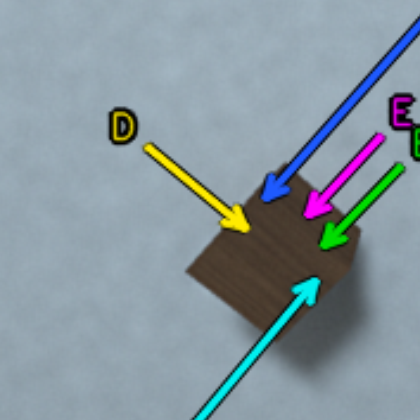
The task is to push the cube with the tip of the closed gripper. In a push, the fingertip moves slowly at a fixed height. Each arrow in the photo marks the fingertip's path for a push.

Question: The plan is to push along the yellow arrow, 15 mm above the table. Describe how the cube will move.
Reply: It slides along with almost no turn.
